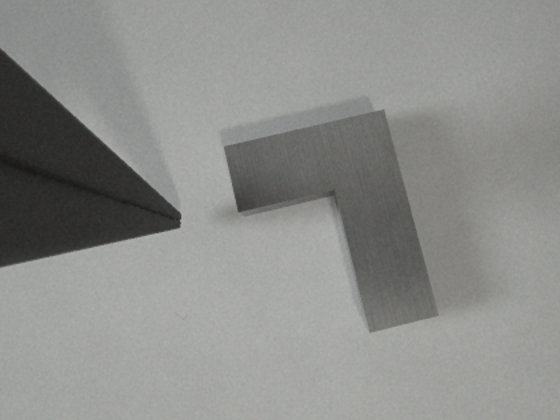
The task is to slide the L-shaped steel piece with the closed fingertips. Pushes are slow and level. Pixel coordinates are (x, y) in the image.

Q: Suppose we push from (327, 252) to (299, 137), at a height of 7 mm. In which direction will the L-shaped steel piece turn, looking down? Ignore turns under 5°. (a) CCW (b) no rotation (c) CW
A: c
